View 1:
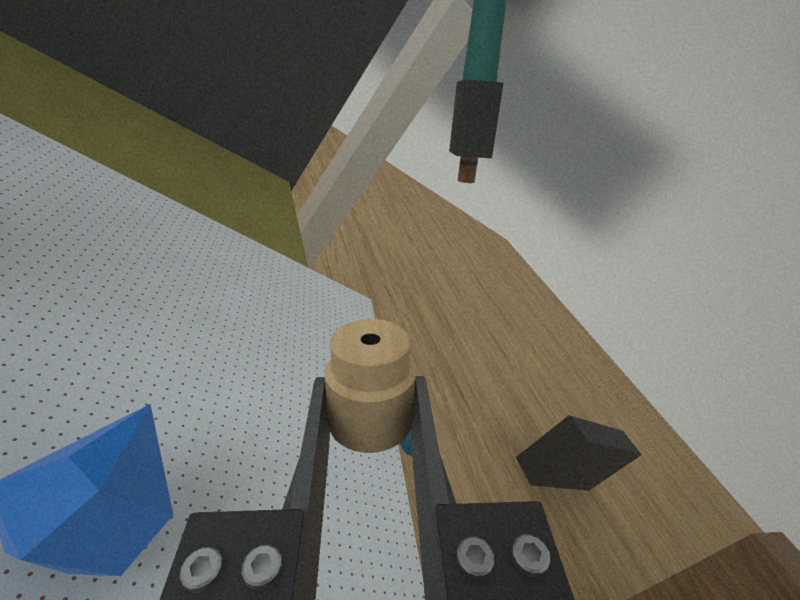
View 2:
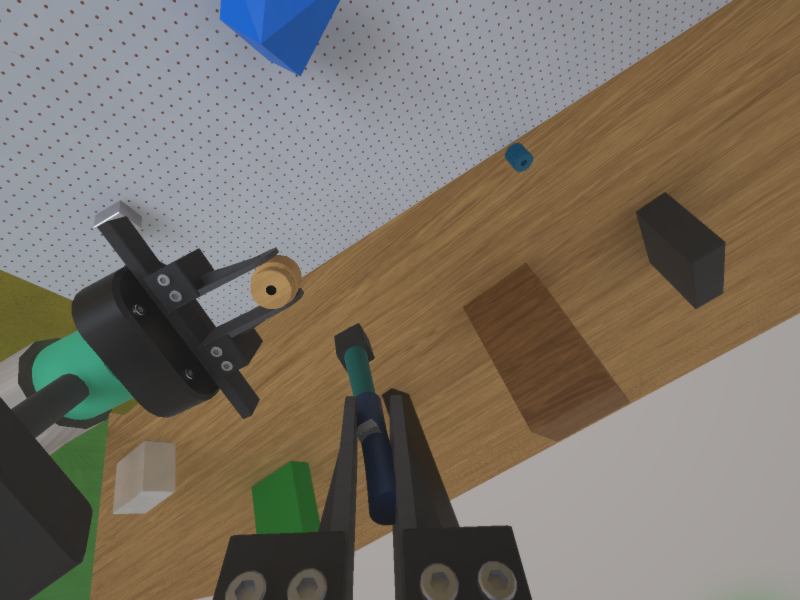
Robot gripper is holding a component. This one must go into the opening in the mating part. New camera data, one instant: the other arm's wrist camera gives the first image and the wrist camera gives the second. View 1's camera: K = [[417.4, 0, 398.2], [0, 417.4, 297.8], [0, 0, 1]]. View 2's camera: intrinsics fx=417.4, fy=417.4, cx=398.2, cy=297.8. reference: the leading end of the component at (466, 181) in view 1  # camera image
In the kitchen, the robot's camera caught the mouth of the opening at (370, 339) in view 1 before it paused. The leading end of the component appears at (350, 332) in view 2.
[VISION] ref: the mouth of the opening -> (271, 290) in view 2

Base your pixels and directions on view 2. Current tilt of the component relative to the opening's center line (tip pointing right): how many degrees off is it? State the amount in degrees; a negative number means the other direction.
-4.5
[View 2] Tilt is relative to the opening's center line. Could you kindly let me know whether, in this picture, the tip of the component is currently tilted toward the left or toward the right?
The tip is tilted toward the left.
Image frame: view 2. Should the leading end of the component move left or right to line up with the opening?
left
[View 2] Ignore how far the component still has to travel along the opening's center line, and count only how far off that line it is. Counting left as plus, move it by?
32.8 mm
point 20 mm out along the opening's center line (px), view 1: (370, 249)
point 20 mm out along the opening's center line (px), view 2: (261, 306)
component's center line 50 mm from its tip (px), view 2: (367, 407)
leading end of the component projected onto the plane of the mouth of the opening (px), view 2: (350, 307)
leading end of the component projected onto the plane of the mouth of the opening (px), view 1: (454, 285)
